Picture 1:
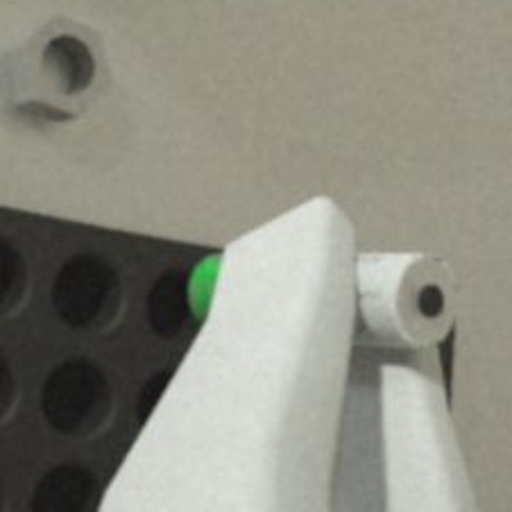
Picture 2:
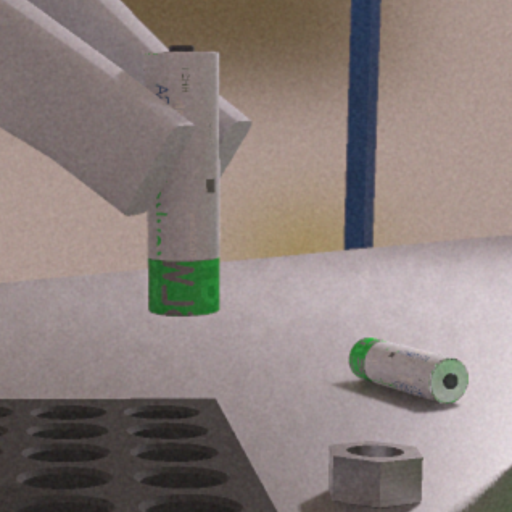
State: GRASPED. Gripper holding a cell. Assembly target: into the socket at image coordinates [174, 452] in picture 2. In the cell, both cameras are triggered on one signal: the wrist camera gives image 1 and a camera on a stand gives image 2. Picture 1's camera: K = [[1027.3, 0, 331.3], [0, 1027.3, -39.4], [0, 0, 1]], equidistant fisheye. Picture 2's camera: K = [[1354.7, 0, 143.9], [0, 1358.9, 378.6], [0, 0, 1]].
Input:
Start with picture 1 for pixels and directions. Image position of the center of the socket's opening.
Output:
(180, 307)
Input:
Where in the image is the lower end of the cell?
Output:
(219, 292)
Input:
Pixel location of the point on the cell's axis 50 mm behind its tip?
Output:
(427, 301)
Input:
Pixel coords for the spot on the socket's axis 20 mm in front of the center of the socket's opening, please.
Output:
(236, 309)
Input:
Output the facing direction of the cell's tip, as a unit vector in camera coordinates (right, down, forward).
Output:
[-0.69, 0.21, 0.70]
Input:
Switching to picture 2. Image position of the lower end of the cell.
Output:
(184, 311)
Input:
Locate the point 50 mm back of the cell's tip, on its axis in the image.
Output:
(181, 52)
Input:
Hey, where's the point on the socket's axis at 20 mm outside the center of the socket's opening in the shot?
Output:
(175, 350)
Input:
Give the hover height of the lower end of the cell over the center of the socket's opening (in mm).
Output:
26.6 mm
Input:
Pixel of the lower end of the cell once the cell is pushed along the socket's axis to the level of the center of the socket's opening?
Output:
(182, 442)
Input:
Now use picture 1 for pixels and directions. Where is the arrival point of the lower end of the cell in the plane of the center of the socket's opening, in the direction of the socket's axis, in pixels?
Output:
(145, 291)
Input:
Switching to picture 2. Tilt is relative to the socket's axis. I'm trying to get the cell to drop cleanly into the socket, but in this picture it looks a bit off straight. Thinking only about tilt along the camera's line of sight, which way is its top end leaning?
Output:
Toward the camera
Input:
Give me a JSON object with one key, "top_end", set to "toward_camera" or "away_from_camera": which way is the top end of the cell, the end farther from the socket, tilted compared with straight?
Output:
{"top_end": "toward_camera"}
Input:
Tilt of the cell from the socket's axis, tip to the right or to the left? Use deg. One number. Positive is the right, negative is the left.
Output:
1
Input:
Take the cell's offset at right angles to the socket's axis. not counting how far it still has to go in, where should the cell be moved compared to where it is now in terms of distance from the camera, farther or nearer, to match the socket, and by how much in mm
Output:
nearer, 8.9 mm
